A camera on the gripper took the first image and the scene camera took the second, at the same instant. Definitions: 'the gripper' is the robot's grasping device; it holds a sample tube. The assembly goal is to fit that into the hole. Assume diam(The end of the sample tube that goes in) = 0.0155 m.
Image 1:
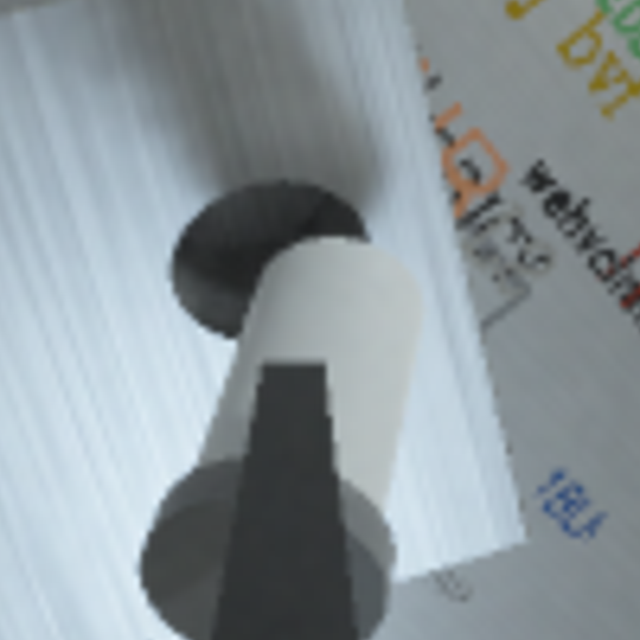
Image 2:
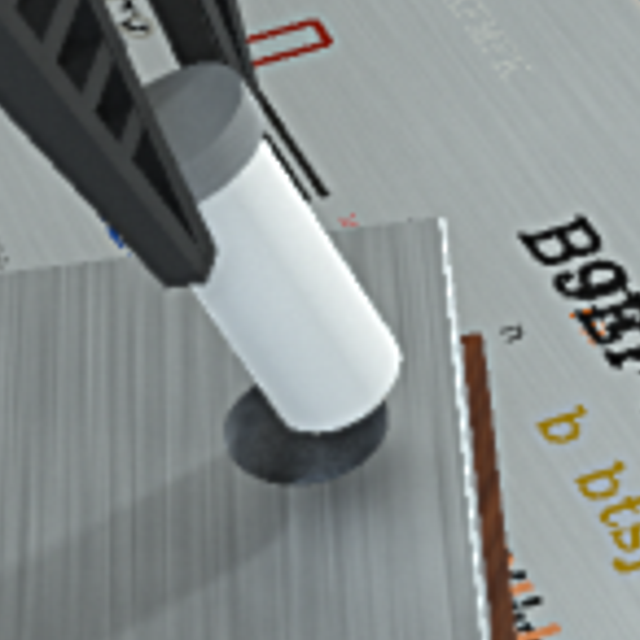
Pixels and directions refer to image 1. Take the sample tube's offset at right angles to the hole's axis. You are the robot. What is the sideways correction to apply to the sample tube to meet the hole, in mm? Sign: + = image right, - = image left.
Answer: -5 mm
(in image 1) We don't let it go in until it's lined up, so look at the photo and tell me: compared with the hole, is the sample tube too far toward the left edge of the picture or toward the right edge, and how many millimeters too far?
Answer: Toward the right edge, 5 mm
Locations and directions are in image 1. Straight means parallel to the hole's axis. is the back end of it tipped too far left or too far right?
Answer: left
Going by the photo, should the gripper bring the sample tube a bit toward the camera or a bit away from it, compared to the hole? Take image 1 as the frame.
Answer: A bit toward the camera, 2 mm.
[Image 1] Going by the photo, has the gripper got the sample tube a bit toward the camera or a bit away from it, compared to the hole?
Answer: A bit away from the camera, 2 mm.
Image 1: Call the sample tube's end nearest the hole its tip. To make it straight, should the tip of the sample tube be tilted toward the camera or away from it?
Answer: The tip should be tilted 6° toward the camera.
